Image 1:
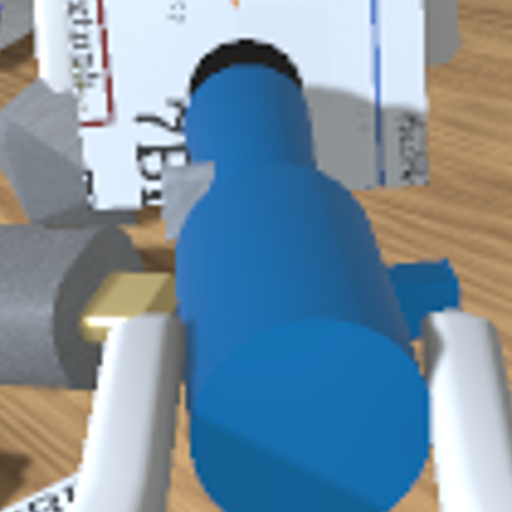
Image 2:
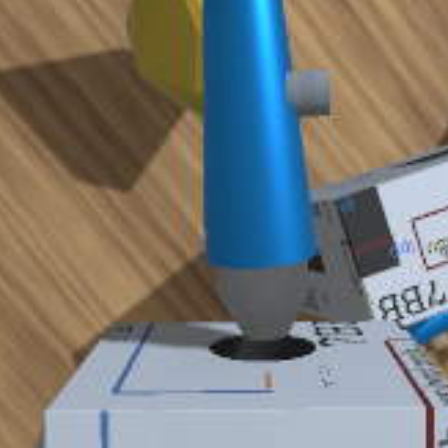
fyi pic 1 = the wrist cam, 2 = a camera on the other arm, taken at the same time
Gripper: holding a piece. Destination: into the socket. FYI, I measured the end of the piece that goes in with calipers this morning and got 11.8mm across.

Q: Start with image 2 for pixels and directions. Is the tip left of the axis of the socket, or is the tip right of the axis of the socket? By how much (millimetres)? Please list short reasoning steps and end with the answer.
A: Tip at (266, 332), socket at (262, 346)
Gap along the axis ≈ 1.9 mm
Pushed straight in, it lands at (266, 347)
Its miss has a component of 4.2 px right
Scale that way ≈ 7.7 px/mm
Offset = 4.2 / 7.7 = 0.5 mm
=> Right, 0.5 mm

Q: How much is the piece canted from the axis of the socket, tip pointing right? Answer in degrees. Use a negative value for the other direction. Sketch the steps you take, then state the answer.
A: Tip at (266, 332)
30 mm back along its center line: (249, 100)
If it were straight, that would be at (264, 99)
The difference has a component of 14.7 px left
At about 7.97 px/mm, that's 14.7 / 7.97 = 1.8 mm
Its tail end leans asin(1.8 / 30) = 3° that way, so its tip points right
=> 3

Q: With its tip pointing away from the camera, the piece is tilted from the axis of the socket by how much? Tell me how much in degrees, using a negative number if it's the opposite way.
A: 5
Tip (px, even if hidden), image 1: (241, 98)
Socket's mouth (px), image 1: (245, 93)
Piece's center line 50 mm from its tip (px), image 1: (279, 275)
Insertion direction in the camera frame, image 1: [-0.07, -0.31, 0.95]
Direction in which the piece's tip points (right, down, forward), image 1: [-0.13, -0.22, 0.97]
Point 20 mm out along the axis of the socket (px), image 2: (261, 193)
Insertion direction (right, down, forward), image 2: [0.01, 1.00, 0.06]
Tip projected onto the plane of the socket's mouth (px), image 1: (241, 91)
